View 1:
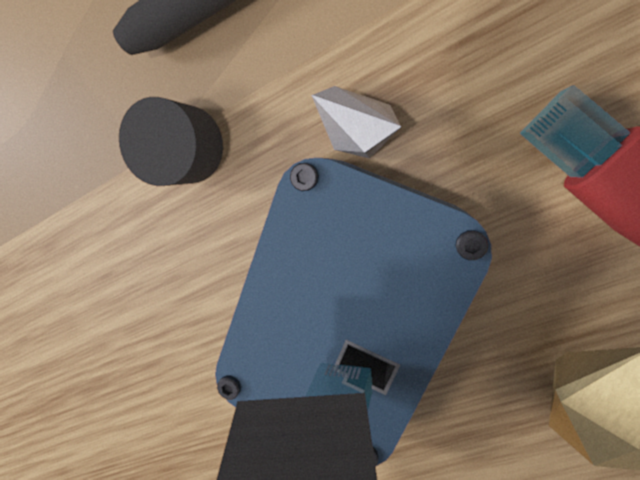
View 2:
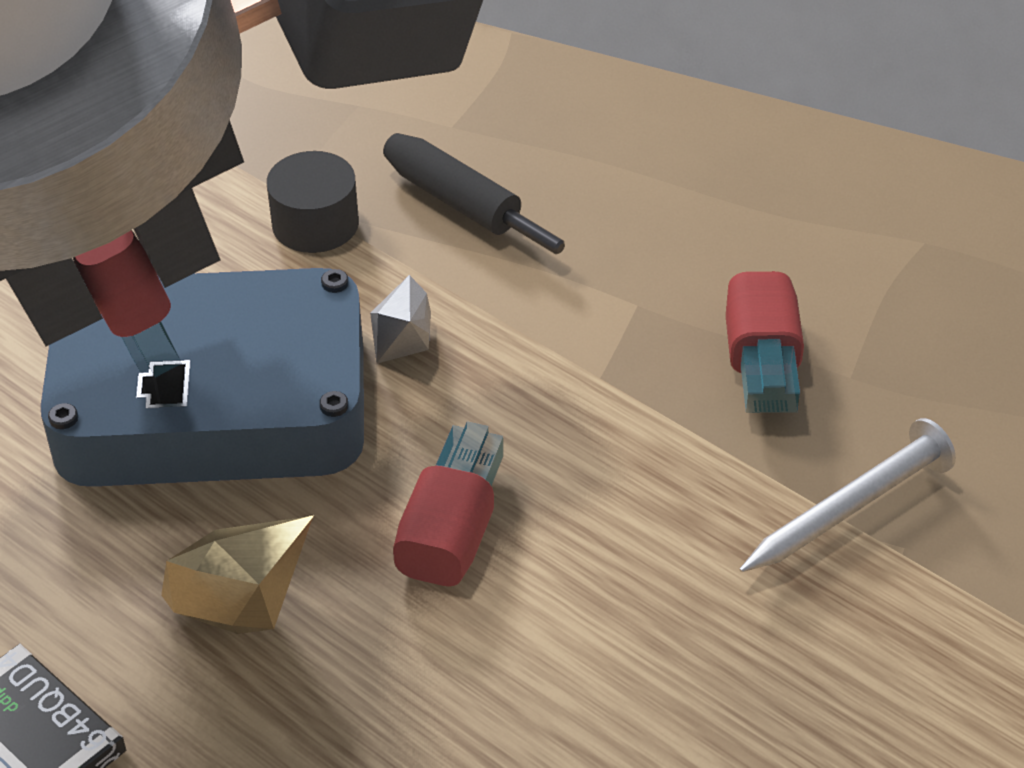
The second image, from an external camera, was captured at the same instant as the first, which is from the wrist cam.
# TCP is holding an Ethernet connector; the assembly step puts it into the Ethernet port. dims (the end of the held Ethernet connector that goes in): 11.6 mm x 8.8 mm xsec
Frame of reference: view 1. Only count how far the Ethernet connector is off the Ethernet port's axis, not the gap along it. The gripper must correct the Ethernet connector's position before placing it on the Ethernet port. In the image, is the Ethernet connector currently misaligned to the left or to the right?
To the left
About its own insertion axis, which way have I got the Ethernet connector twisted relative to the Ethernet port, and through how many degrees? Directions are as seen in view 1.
Counterclockwise, through 25 degrees.
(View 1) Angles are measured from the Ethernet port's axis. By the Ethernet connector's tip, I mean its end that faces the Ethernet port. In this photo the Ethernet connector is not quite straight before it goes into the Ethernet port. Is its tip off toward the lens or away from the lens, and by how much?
Toward the lens, 12°
